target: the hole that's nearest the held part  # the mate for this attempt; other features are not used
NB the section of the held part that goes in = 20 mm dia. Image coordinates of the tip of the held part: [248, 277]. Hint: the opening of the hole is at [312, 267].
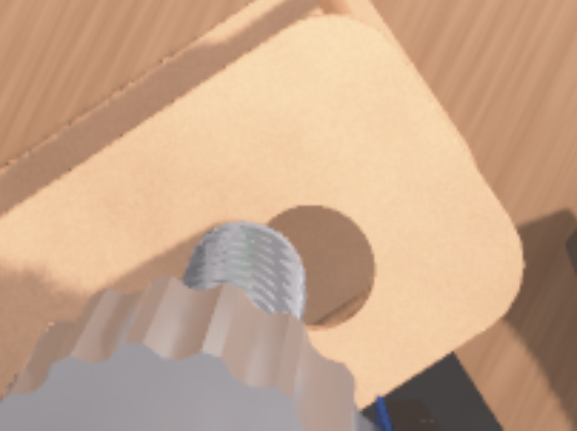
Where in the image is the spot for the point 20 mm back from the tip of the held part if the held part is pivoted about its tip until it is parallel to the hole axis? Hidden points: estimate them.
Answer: [248, 336]
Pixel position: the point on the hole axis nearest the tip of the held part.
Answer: [313, 273]
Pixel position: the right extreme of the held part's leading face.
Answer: [302, 278]
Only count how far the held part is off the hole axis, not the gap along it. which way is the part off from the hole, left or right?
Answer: left
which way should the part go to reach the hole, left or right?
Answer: right
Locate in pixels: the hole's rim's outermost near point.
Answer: [307, 204]
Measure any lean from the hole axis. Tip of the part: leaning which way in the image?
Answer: Right
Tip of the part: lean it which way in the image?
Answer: Left
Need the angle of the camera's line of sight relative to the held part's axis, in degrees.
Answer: 25.1
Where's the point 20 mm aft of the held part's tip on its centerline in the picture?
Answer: [230, 336]
